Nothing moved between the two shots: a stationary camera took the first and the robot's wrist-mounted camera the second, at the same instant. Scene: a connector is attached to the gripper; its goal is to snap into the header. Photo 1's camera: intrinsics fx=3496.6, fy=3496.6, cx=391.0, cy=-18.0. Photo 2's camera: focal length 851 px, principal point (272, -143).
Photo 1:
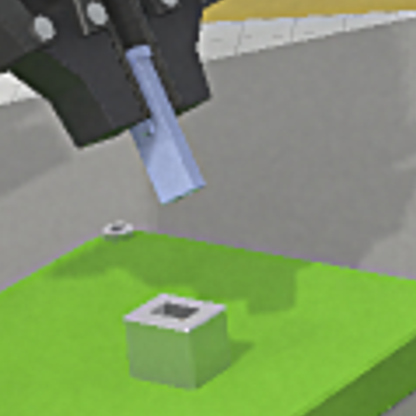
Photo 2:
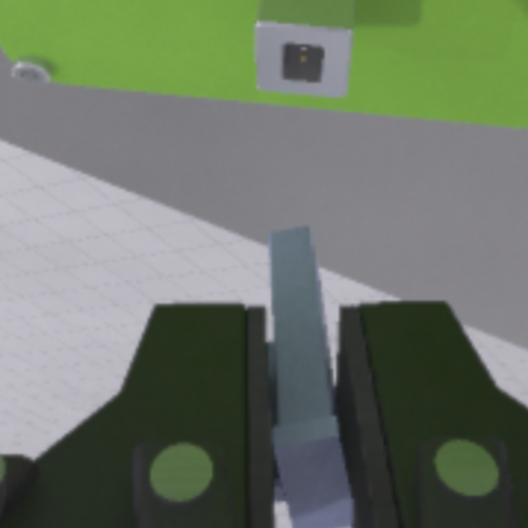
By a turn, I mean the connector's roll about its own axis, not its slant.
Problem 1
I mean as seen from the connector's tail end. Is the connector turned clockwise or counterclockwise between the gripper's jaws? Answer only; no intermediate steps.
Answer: Counterclockwise

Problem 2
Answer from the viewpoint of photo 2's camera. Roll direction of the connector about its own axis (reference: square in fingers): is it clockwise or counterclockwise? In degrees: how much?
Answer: Counterclockwise, 12°
